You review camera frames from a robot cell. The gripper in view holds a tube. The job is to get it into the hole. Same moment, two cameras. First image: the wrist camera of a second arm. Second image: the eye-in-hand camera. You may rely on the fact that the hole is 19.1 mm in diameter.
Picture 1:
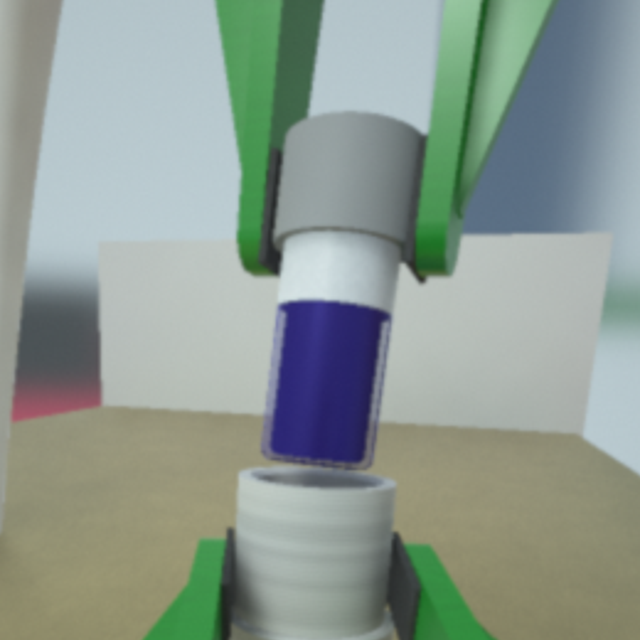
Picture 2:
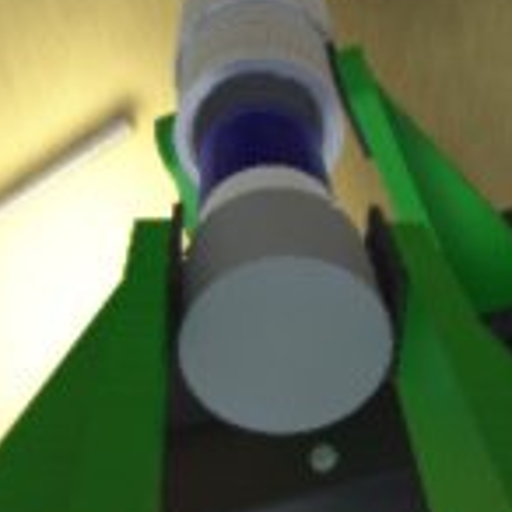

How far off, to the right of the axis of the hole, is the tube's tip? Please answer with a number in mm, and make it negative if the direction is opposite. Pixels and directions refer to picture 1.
0

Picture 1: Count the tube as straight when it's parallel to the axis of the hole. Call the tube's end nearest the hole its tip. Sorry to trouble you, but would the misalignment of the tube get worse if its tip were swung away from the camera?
No

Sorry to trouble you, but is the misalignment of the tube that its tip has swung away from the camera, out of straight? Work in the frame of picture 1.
No

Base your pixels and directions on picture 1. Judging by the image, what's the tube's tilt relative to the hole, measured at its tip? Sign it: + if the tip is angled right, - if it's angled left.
-3°

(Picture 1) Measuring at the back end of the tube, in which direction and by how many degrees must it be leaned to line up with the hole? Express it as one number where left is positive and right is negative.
+3°

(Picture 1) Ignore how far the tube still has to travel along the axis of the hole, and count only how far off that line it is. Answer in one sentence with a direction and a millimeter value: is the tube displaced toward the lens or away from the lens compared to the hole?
It is displaced 2 mm toward the lens.

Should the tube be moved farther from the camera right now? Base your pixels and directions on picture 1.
Yes
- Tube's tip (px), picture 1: (315, 464)
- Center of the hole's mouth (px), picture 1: (316, 477)
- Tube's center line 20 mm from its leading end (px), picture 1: (332, 330)
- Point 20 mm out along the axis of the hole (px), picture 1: (325, 345)
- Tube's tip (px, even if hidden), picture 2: (259, 154)
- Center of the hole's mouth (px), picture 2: (258, 136)
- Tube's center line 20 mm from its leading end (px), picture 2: (268, 220)
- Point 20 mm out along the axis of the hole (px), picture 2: (261, 211)
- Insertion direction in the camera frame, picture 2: [0.03, -0.50, 0.87]
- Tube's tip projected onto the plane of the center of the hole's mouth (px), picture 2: (259, 147)
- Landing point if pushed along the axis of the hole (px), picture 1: (314, 478)
